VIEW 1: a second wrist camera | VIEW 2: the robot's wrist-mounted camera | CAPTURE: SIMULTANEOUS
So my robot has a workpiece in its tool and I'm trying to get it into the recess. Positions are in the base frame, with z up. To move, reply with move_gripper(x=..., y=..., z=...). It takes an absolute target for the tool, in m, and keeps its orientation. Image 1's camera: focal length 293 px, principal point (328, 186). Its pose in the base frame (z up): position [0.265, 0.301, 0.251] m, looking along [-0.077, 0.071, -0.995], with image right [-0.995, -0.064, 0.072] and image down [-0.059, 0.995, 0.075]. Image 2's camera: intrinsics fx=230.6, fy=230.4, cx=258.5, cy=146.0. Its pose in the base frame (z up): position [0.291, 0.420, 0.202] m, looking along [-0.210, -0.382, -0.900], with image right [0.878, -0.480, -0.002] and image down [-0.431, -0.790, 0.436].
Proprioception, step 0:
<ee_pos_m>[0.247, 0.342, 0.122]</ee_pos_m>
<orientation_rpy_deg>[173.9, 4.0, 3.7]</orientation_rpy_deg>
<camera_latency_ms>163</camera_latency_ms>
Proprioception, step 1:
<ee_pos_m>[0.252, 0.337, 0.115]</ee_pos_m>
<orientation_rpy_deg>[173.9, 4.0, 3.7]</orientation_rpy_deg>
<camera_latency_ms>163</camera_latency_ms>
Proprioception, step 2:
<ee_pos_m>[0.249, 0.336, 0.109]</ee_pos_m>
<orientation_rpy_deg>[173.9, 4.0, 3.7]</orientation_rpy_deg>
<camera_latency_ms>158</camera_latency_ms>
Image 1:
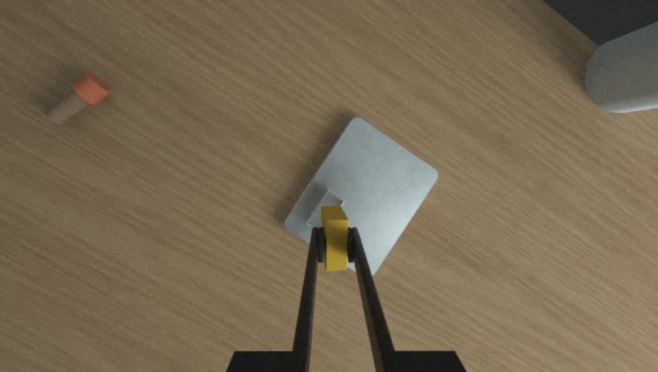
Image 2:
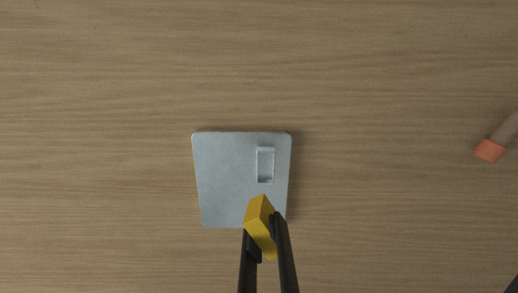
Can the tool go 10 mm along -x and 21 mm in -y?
move_gripper(x=0.239, y=0.315, z=0.109)
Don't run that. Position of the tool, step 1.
[0.252, 0.337, 0.115]
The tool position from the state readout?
[0.249, 0.336, 0.109]
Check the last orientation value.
[173.9, 4.0, 3.7]
